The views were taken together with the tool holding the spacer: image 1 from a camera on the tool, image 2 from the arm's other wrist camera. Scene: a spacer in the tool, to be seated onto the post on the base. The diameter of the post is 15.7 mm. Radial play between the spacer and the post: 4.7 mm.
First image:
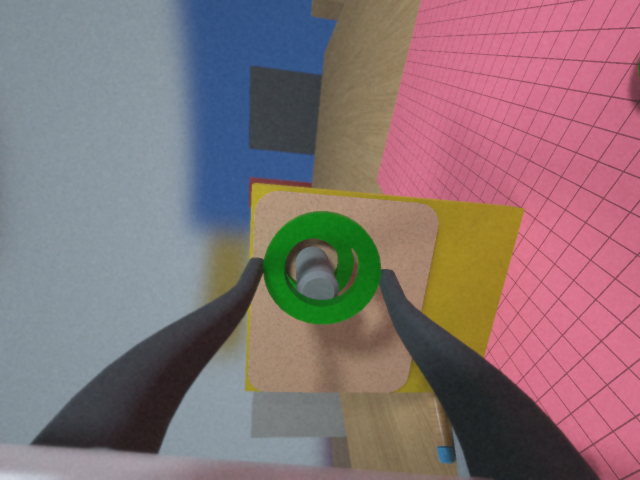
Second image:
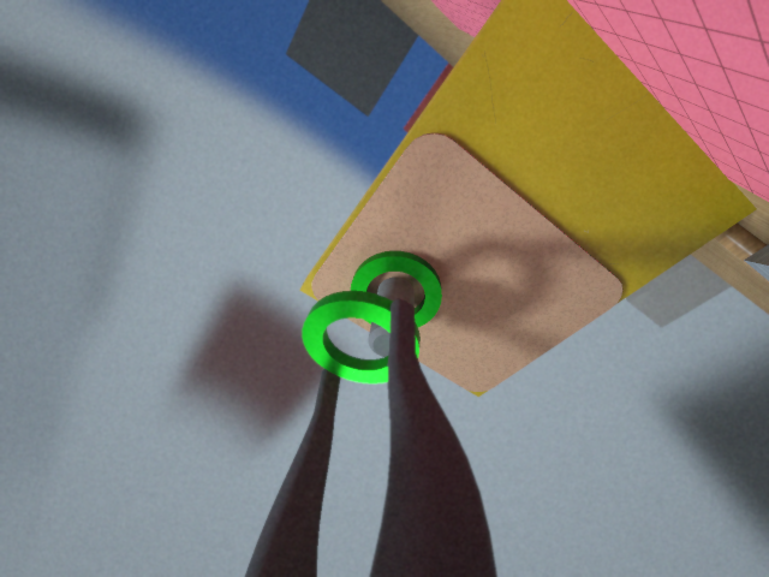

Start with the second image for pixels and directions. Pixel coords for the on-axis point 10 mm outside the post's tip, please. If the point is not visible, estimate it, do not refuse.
[386, 367]

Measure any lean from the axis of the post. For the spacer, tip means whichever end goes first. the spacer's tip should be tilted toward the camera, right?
no

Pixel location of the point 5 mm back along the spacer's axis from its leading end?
[359, 345]

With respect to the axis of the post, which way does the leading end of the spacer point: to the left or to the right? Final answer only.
right

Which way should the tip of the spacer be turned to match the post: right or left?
Left

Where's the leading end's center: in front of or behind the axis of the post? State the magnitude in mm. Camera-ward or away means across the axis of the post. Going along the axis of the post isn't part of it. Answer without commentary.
in front, 5.1 mm

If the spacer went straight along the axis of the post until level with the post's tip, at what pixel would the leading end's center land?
[363, 331]

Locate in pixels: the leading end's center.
[362, 334]

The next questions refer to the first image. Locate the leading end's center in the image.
[321, 266]

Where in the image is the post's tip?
[318, 292]

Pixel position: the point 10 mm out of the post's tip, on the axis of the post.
[321, 306]

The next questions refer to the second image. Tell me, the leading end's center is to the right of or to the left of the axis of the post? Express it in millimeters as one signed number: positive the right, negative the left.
-9.7

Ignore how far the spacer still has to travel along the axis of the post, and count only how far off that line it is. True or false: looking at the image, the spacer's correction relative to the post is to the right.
True

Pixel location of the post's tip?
[389, 346]

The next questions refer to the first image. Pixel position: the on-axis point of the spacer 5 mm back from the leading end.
[322, 271]

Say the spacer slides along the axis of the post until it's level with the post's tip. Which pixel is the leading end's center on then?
[321, 264]

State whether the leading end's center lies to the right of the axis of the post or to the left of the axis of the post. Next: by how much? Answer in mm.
right, 3.5 mm

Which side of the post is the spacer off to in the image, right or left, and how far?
Right, 3.5 mm
